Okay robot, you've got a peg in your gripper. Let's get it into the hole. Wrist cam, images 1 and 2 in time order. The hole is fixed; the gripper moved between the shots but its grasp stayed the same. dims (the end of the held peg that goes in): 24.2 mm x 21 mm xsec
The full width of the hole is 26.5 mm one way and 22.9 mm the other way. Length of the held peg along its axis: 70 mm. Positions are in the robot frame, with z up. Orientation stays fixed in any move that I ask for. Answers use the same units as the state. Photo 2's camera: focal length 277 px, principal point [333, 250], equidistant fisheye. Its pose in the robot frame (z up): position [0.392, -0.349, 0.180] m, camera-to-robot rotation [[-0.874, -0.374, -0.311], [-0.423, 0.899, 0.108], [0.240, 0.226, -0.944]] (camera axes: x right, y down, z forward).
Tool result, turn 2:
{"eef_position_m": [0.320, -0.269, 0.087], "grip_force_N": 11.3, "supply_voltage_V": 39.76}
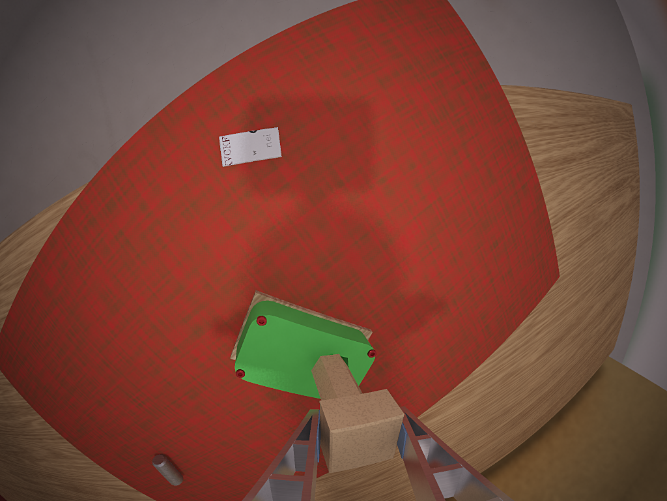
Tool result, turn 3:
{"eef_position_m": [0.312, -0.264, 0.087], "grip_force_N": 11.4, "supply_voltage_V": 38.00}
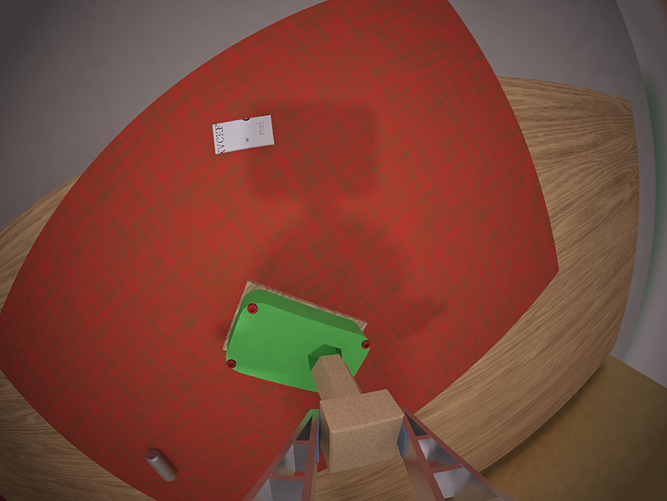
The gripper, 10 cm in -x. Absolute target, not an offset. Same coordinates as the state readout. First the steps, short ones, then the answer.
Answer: Now at [0.312, -0.264, 0.087]
Move by [-0.100, 0.000, 0.000]
x: 0.312 - 0.100 = 0.212
y: -0.264 + 0.000 = -0.264
z: 0.087 + 0.000 = 0.087
So: [0.212, -0.264, 0.087]
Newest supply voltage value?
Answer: 38.00 V
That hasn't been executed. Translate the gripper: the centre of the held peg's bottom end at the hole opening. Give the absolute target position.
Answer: [0.313, -0.264, 0.079]
